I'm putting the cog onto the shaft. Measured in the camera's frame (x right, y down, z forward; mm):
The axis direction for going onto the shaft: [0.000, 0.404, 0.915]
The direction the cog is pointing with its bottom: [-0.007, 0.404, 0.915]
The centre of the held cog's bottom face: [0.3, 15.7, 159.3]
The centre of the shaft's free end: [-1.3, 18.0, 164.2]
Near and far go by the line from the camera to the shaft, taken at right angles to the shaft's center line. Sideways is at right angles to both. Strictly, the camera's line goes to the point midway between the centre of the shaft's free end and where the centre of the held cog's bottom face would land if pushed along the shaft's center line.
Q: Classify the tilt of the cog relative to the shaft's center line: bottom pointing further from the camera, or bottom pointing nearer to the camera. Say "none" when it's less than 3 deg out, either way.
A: none

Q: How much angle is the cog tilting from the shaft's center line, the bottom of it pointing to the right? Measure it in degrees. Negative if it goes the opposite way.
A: 0

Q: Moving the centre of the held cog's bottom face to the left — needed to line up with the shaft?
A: yes
